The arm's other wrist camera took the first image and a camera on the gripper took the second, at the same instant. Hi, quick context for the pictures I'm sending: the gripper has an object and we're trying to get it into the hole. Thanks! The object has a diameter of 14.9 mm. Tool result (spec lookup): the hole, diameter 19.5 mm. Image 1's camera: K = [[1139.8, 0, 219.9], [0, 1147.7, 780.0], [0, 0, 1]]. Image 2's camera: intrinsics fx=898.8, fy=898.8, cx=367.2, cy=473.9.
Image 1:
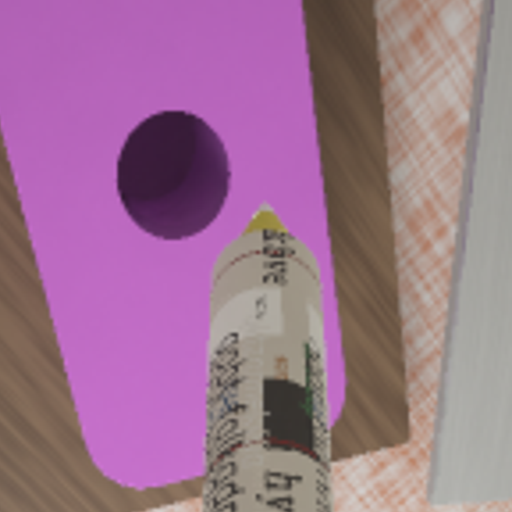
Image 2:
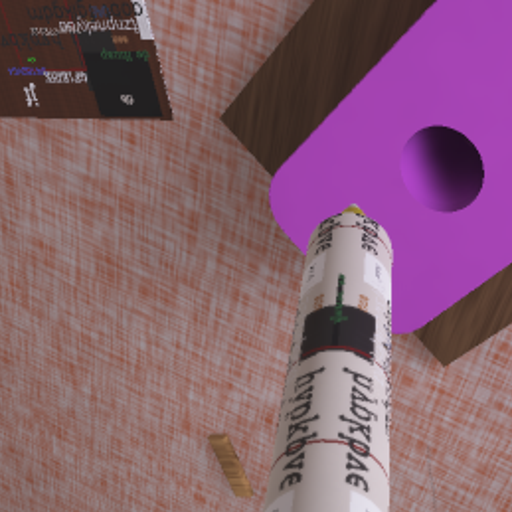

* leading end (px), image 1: (264, 207)
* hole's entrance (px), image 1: (173, 177)
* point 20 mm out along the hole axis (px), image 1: (193, 200)
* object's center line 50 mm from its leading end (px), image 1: (267, 431)
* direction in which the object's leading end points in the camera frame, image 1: [0.02, -0.82, 0.57]
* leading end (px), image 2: (353, 207)
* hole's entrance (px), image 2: (441, 170)
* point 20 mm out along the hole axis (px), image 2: (409, 208)
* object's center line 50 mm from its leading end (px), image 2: (341, 349)
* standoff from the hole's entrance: 34.8 mm
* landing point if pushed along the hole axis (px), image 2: (417, 140)
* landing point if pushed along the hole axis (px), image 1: (220, 166)
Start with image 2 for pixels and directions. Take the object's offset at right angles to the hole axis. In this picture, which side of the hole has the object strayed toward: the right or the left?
It has strayed toward the left.
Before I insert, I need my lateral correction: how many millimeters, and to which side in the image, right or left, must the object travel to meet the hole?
5.9 mm, right
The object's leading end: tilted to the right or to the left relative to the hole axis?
left
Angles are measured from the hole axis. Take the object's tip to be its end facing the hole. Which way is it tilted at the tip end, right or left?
left
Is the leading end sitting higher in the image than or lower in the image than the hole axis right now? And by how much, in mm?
higher, 5.7 mm
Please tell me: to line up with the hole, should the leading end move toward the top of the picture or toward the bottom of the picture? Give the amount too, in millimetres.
down, 5.7 mm
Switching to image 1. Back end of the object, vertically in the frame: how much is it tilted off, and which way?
18°, down
